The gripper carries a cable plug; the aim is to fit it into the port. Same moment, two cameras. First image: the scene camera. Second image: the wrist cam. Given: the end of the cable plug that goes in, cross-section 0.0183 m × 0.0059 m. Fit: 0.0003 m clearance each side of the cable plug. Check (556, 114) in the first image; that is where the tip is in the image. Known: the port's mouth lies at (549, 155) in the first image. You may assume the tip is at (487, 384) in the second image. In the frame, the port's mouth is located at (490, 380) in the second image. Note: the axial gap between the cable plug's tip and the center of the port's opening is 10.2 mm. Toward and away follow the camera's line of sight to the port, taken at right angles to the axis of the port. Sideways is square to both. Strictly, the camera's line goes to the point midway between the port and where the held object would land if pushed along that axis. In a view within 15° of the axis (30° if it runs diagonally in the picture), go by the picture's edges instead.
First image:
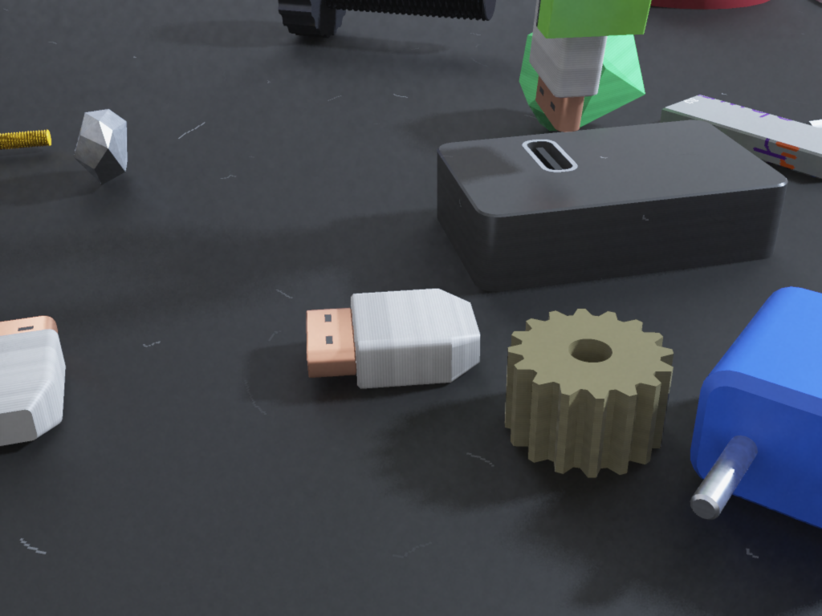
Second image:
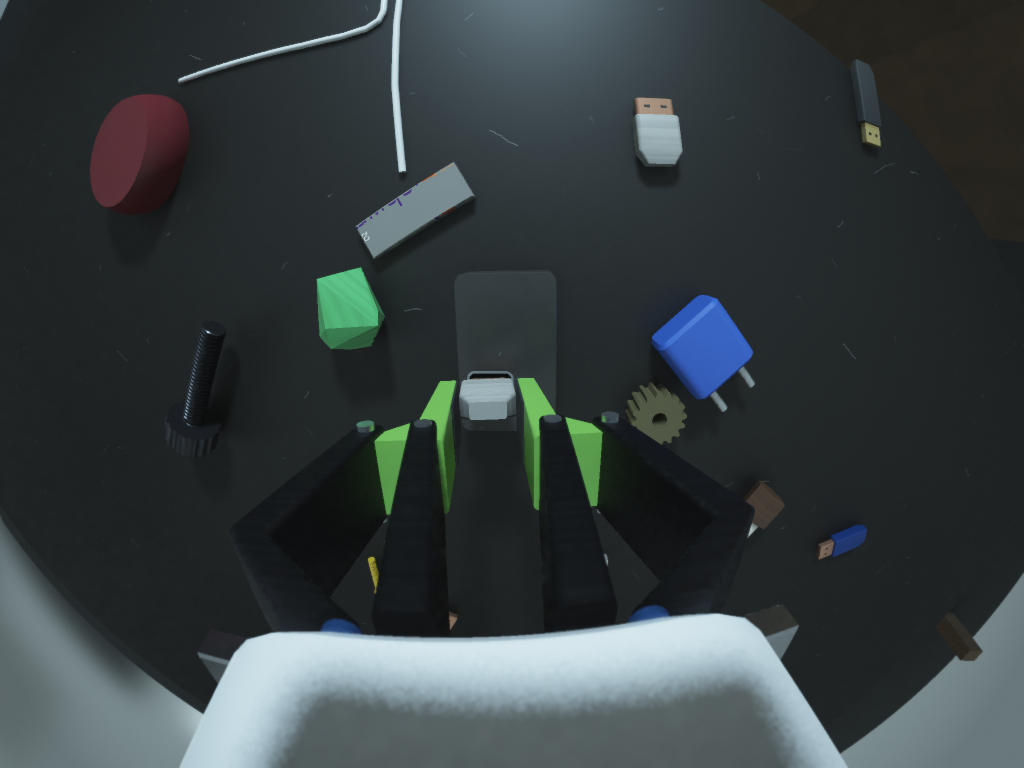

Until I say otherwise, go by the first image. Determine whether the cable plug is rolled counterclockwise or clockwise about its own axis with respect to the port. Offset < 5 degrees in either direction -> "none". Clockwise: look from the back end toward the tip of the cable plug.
none
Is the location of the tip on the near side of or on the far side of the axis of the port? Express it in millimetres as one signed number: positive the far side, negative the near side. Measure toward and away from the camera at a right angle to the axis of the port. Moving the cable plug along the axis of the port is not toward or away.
0.5
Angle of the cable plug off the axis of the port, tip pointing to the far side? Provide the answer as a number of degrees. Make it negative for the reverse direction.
7
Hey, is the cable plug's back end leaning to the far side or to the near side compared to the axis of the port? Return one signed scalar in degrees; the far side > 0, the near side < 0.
-7
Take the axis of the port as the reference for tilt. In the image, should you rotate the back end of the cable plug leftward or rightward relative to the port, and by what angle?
Leftward, 4°
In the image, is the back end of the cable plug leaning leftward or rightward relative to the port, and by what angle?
Rightward, 4°
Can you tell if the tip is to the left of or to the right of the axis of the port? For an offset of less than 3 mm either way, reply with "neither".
neither
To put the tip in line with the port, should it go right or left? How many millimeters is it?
1.2 mm left
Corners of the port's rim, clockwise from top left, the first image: (524, 142), (549, 140), (576, 168), (549, 171)
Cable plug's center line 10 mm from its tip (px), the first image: (562, 75)
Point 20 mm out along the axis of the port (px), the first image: (554, 74)
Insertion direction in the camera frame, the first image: [0.02, 0.86, 0.51]
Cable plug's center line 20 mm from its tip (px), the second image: (487, 399)
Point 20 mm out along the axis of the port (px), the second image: (484, 395)
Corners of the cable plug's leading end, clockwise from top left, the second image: (465, 378), (508, 377), (508, 390), (466, 392)
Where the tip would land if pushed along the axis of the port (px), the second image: (490, 377)
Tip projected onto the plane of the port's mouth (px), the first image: (554, 154)
